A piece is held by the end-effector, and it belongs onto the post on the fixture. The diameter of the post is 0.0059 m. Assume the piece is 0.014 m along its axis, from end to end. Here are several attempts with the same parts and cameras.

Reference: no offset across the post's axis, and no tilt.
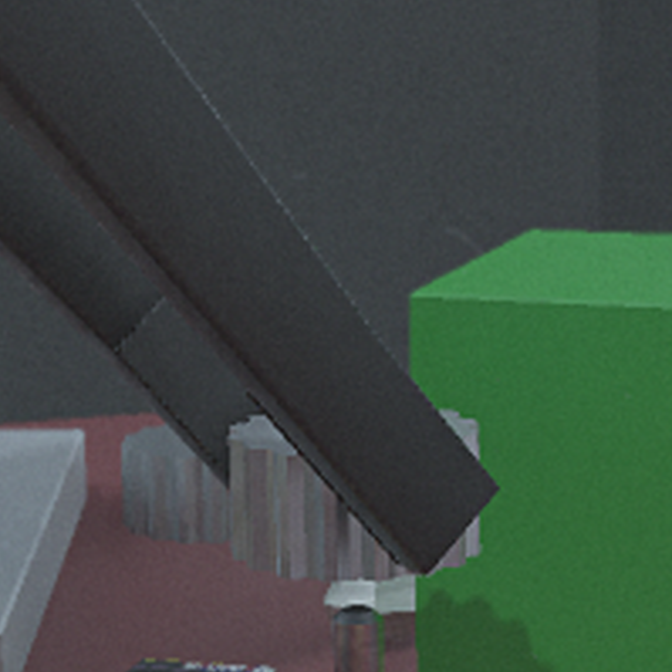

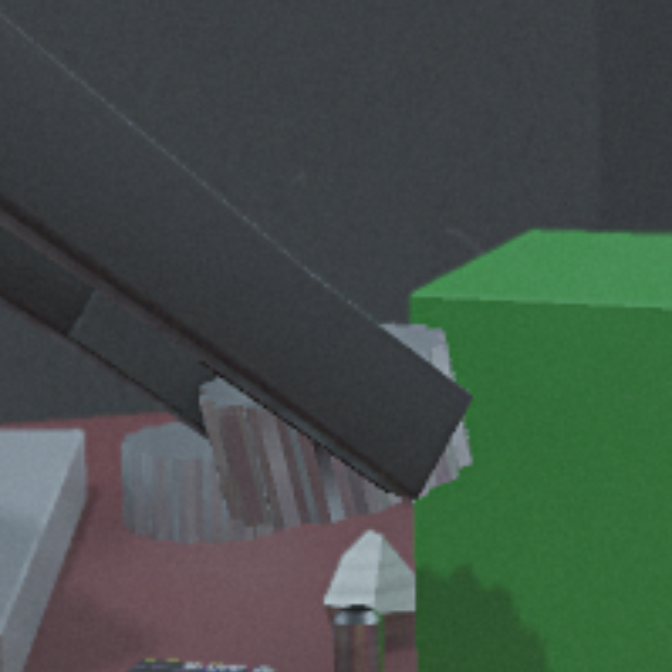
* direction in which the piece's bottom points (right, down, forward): [0.24, 0.94, 0.25]

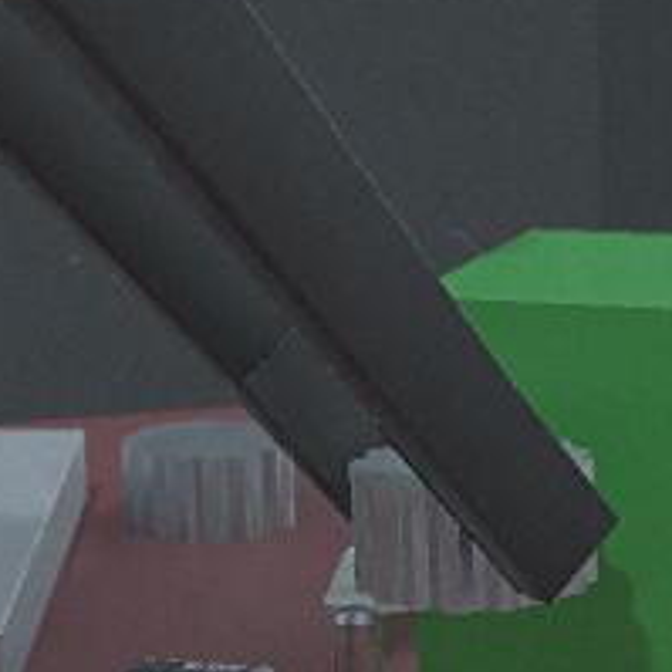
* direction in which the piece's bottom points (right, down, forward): [0.06, 0.97, 0.23]

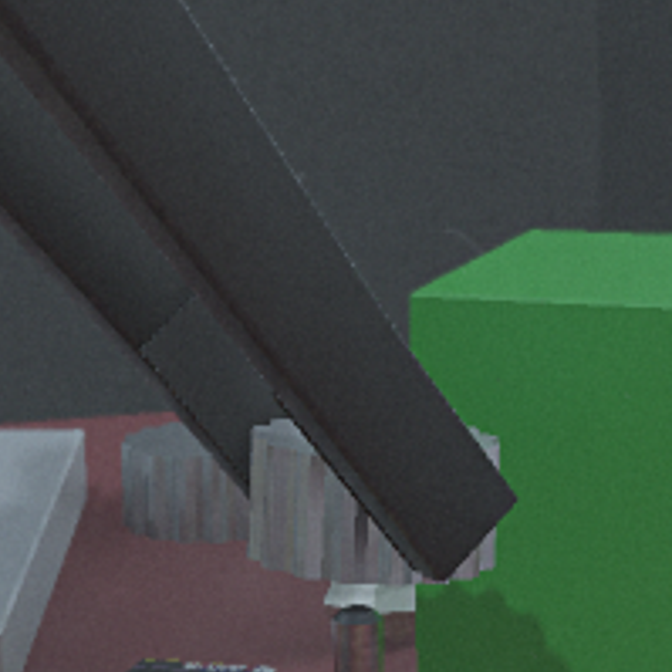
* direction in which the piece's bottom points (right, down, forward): [-0.03, 0.98, 0.18]
